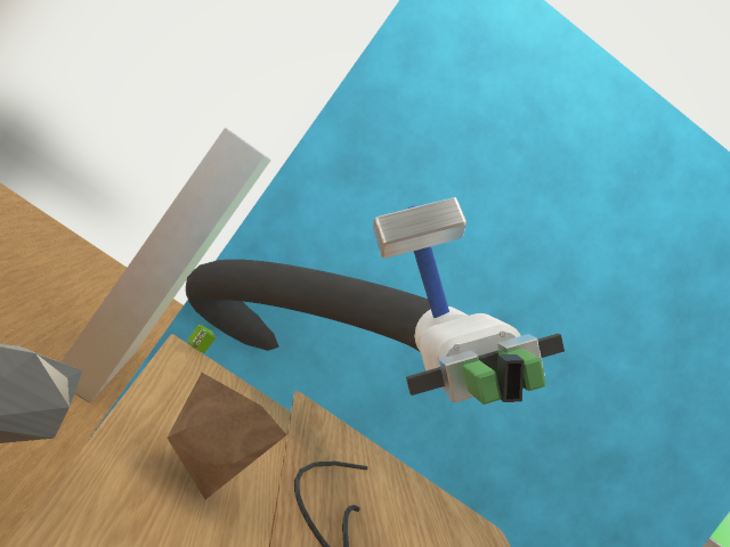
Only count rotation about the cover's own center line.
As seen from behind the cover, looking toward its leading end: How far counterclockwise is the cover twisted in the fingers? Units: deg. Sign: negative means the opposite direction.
14
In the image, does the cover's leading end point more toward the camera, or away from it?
toward
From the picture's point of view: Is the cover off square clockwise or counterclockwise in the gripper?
clockwise
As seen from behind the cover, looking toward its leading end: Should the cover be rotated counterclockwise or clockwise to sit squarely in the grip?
clockwise
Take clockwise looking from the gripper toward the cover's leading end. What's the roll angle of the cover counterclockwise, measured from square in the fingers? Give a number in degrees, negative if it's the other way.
14
